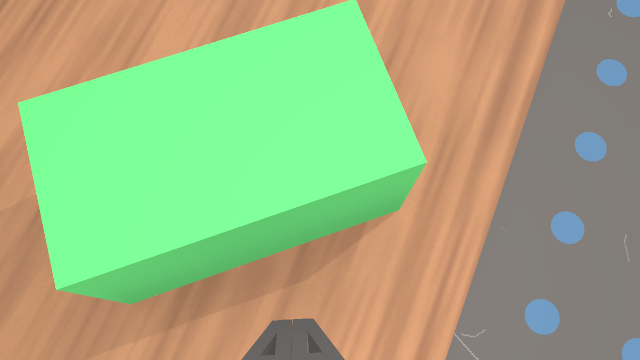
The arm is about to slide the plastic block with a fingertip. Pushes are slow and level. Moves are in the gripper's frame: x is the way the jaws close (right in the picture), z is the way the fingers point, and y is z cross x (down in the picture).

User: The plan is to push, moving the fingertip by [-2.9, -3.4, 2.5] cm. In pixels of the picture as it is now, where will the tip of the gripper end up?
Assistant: [173, 167]

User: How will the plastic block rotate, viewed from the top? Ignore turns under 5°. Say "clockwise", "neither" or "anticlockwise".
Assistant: clockwise
